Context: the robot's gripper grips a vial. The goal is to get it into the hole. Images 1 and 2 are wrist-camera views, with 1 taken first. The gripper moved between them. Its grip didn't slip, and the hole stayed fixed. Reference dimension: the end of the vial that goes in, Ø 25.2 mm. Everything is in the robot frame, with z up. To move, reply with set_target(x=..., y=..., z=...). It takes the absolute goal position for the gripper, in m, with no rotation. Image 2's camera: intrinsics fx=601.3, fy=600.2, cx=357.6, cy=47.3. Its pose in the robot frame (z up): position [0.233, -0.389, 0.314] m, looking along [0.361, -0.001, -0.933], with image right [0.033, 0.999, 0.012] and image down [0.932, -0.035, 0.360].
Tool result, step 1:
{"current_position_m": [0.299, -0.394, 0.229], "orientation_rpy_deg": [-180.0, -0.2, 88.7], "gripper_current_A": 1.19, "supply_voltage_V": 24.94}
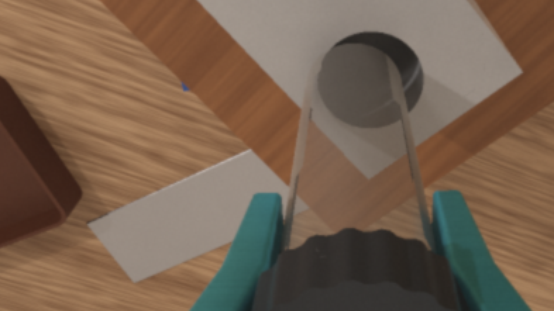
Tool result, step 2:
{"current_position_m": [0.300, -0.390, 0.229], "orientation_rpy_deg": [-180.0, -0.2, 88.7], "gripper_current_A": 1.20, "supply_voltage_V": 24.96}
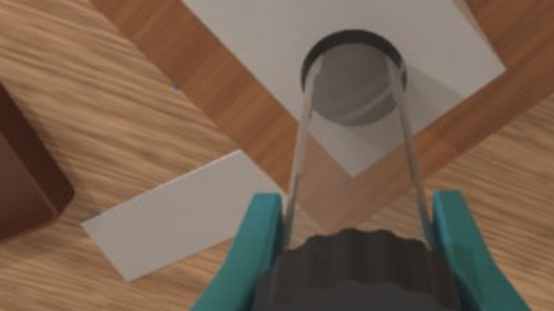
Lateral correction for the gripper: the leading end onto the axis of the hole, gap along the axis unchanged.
set_target(x=0.299, y=-0.390, z=0.229)

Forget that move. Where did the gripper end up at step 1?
[0.299, -0.394, 0.229]
